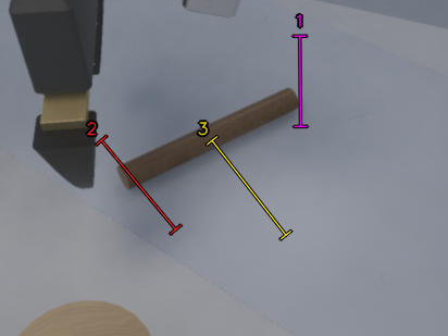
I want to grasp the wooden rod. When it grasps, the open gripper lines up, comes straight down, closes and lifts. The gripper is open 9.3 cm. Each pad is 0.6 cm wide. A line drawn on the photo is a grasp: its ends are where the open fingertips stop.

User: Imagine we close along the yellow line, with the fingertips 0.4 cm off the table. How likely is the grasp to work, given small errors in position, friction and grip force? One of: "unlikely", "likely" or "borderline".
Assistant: unlikely
